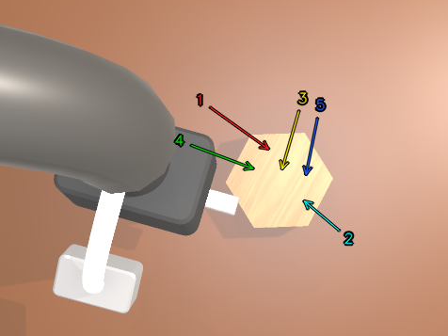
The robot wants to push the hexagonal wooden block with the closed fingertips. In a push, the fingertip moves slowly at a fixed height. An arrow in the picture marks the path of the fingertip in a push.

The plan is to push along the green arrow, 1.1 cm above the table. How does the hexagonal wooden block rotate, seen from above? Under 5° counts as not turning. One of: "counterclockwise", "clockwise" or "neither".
neither
